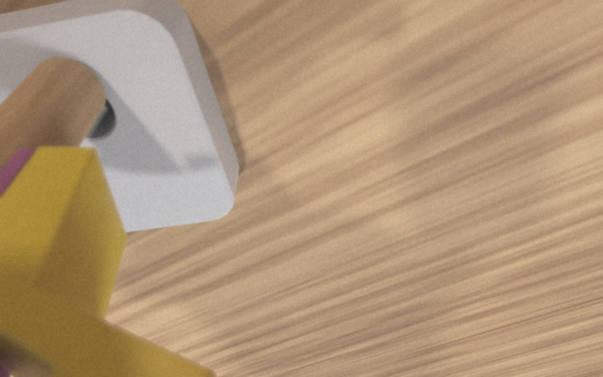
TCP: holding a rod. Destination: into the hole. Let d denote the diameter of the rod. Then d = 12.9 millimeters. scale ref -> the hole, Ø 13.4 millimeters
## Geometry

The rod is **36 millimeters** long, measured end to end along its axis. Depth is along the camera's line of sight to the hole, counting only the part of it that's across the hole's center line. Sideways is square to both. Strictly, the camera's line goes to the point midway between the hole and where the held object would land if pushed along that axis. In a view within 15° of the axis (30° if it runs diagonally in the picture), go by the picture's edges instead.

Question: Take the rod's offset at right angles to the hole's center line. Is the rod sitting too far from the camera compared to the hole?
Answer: No
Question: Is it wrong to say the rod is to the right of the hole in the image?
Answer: Yes
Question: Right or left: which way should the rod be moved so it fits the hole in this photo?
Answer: right
